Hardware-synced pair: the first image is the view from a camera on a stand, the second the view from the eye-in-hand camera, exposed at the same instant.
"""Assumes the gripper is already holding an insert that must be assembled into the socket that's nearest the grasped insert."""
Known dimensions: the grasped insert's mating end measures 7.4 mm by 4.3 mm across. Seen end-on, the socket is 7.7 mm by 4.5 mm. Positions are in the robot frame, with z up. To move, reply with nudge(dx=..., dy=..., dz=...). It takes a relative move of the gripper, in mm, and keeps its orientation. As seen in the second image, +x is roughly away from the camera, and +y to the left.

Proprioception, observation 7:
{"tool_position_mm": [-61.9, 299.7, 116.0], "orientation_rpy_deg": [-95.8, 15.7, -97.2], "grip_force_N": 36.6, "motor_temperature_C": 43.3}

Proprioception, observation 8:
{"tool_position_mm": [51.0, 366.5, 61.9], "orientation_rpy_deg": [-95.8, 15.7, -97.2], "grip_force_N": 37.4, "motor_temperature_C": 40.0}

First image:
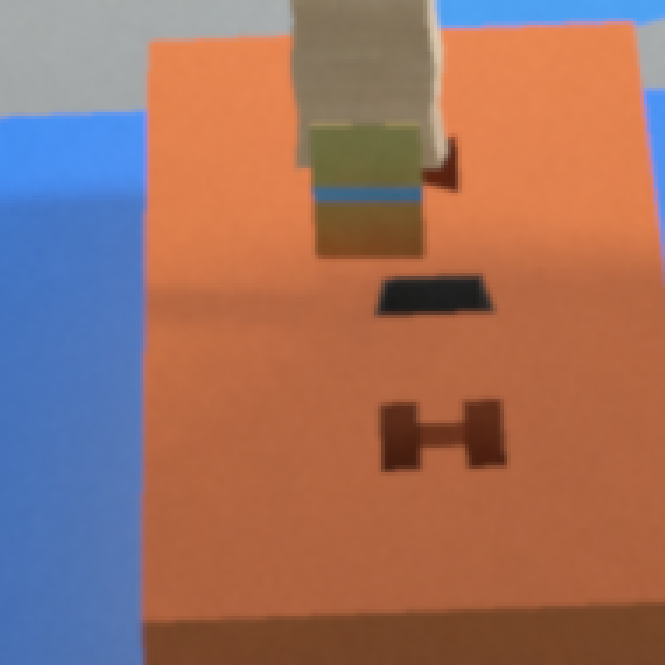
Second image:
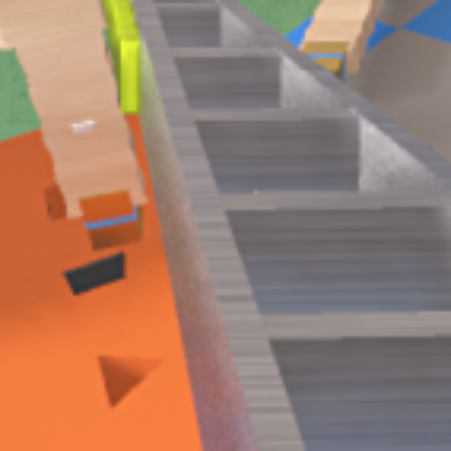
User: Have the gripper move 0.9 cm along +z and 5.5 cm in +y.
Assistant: nudge(dx=0.0, dy=55.0, dz=9.0)
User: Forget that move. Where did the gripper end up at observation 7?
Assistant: [-61.9, 299.7, 116.0]
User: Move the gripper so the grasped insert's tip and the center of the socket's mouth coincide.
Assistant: nudge(dx=-0.7, dy=3.9, dz=-4.1)
